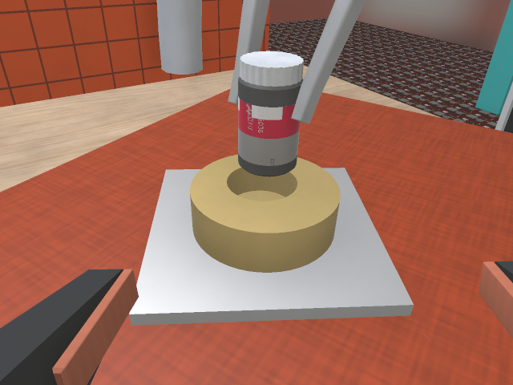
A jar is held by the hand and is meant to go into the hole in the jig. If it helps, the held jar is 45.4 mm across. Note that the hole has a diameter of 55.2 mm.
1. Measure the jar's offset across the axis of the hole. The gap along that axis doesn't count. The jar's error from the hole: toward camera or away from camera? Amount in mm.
Away from camera, 7.6 mm.

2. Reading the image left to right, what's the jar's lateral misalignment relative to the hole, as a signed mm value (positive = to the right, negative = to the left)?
+3.4 mm

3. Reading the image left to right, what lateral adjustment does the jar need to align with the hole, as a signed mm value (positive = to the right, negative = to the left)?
-3.4 mm
